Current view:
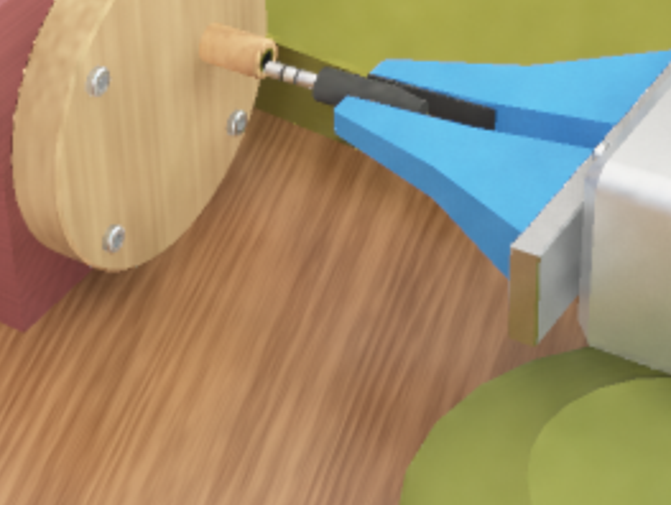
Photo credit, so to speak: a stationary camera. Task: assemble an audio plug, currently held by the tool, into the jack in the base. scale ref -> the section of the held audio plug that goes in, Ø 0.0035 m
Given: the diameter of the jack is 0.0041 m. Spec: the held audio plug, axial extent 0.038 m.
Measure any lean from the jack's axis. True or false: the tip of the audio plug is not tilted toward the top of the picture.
True

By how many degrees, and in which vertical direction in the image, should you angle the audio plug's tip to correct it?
2° up

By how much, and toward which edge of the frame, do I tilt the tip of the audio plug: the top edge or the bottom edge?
2° toward the top edge

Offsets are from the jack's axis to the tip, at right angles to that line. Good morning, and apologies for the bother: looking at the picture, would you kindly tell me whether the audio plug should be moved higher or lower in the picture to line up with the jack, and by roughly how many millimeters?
Higher, by 2 mm

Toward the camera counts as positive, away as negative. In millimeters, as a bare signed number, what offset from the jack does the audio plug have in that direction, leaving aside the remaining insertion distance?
2
